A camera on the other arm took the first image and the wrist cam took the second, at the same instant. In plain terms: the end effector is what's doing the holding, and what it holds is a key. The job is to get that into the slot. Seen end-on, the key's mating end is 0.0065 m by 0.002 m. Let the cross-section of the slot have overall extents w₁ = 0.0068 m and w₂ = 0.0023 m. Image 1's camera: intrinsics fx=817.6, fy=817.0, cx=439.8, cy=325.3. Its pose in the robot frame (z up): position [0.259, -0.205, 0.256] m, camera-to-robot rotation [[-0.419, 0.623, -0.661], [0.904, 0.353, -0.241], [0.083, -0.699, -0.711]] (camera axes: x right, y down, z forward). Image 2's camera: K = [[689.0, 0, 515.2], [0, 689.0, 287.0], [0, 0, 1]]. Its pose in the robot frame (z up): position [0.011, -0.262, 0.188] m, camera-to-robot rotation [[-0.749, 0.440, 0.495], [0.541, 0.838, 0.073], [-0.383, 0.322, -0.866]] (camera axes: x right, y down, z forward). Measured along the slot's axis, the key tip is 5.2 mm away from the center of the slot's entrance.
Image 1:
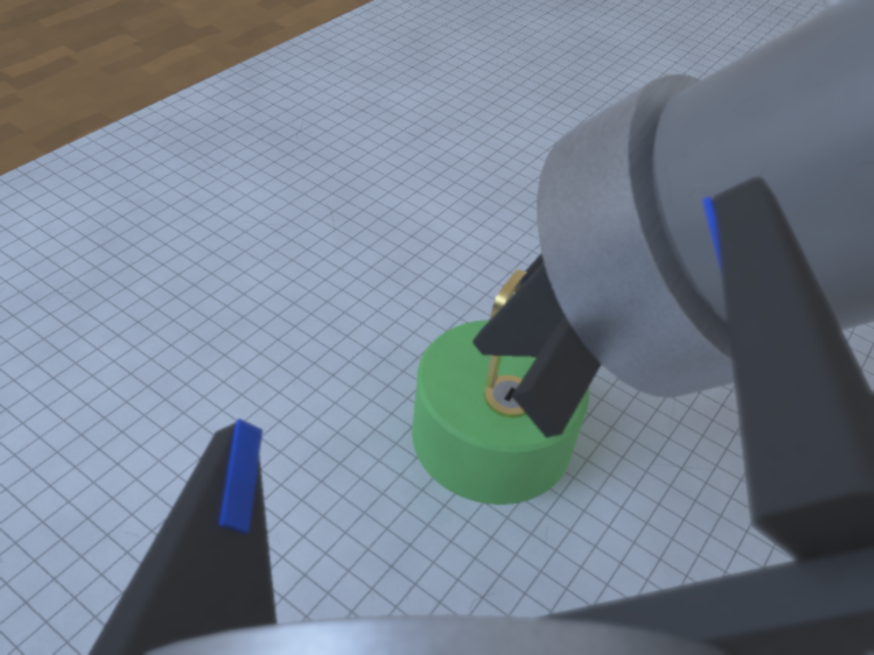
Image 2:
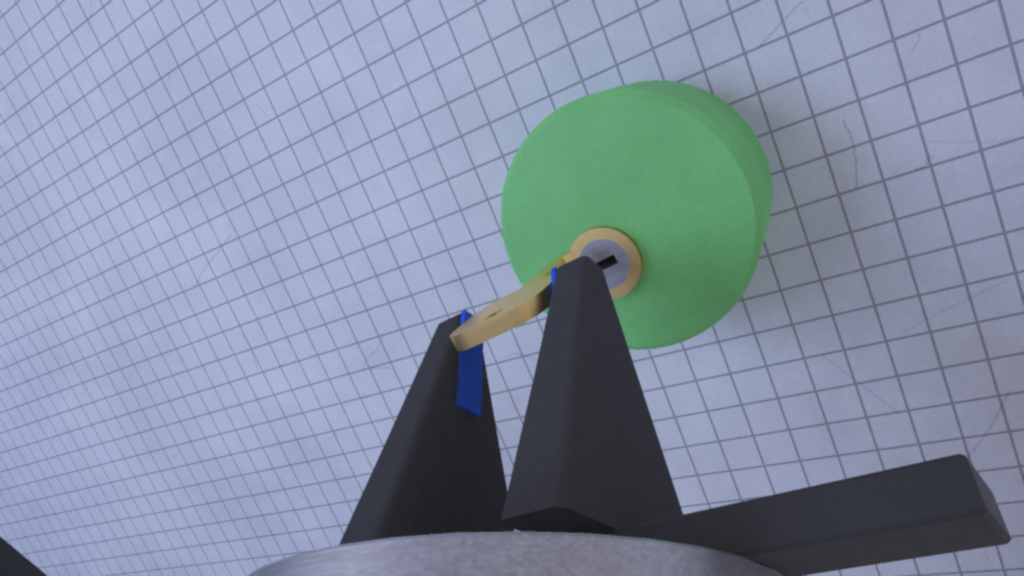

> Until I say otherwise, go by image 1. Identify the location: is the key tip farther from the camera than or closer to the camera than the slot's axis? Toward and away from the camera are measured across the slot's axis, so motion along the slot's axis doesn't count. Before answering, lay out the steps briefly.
Image 1: tip at (490,386), slot at (510,394)
Image 2: tip at (567,256), slot at (603,264)
Let g be the gap along the axis, d the offset away from image 1's camera, and s the offset to the right in image 1
s ≈ -7.3 mm
In image 1 it looks 1.1 mm out along the axis: 0.65 g + 0.76 d + 0.01 s = 1.1
In image 2 it looks 4.3 mm out along the axis: 0.4 g - 0.92 d + 0.06 s = 4.3
Solving: g = 5.2 mm, d = -2.9 mm
Answer: closer
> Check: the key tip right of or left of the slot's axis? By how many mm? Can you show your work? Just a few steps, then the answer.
Tip at (490,386), slot at (510,394)
Gap along the axis ≈ 5.2 mm
Pushed straight in, it lands at (488,396)
Its miss has a component of 20.7 px left
Scale that way ≈ 2.86 px/mm
Offset = 20.7 / 2.86 = 7.2 mm
Answer: 7.2 mm left
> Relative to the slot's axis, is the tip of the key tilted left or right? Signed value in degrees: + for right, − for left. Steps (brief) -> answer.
Tip at (490,386)
30 mm back along its center line: (504,323)
If it were straight, that would be at (502,325)
The difference has a component of 0.9 px right
At about 3.13 px/mm, that's 0.9 / 3.13 = 0.3 mm
Its rear end leans asin(0.3 / 30) = 1° that way, so its tip points left
Answer: -1
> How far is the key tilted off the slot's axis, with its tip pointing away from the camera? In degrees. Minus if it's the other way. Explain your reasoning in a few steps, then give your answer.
Tip at (490,386)
30 mm back along its center line: (504,323)
If it were straight, that would be at (502,325)
The difference has a component of 2.5 px farther from the camera
At about 2.19 px/mm, that's 2.5 / 2.19 = 1.1 mm
Its rear end leans asin(1.1 / 30) = 2° that way, so its tip points closer to the camera
Answer: -2
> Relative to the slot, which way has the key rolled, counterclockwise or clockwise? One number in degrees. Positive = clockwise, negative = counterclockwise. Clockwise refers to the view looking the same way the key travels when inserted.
2
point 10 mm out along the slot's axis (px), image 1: (514,375)
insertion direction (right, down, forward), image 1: [-0.08, 0.70, 0.71]
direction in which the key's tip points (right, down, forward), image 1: [-0.10, 0.72, 0.68]
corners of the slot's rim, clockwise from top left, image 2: (589,266), (613,254), (618,262), (594,274)
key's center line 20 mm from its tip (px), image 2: (540,282)
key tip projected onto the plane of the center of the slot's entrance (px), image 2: (574,250)
